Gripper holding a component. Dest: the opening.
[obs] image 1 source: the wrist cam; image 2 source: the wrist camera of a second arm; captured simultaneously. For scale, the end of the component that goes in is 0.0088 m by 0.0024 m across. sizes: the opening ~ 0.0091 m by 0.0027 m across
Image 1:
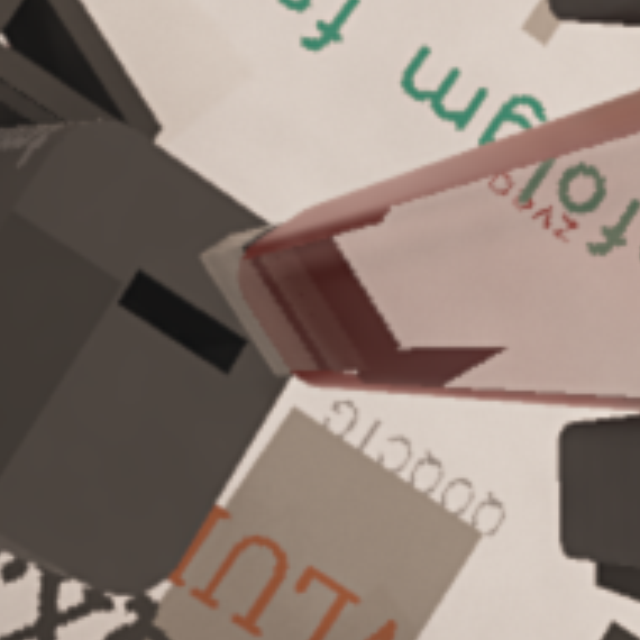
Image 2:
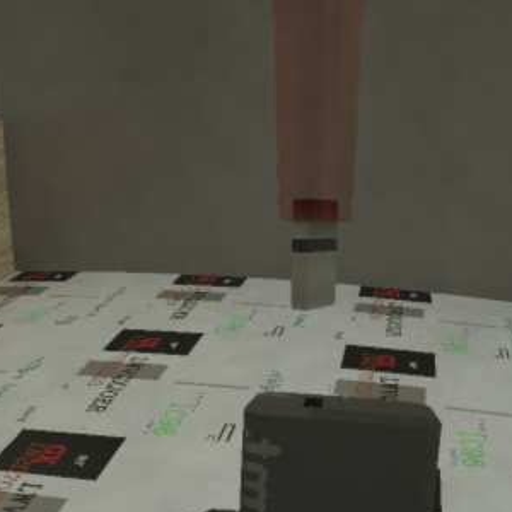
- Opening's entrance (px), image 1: x=183, y=322
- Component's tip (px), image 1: x=252, y=305
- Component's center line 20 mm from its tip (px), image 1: x=377, y=288
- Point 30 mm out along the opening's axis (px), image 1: x=386, y=345
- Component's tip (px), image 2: x=313, y=306
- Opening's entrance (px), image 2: x=313, y=402
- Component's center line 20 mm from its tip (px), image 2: x=316, y=165
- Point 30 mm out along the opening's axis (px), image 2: x=327, y=195
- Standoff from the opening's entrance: 13.9 mm
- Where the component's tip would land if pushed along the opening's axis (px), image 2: x=307, y=403
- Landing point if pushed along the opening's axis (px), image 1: x=167, y=297
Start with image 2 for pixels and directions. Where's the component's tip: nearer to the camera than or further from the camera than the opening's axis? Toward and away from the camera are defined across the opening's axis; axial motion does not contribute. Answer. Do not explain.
Nearer
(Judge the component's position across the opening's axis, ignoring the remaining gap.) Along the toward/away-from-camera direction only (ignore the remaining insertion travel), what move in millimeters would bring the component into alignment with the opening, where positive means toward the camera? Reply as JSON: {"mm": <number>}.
{"mm": -1.8}
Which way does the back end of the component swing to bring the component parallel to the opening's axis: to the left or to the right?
Right
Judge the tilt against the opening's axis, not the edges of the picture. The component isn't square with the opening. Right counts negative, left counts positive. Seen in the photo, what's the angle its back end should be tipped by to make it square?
-2°
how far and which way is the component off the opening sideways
0.9 mm left
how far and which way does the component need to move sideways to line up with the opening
0.9 mm right
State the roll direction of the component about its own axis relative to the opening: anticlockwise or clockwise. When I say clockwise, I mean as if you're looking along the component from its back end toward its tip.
Clockwise
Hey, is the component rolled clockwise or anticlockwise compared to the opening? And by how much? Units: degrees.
25° clockwise
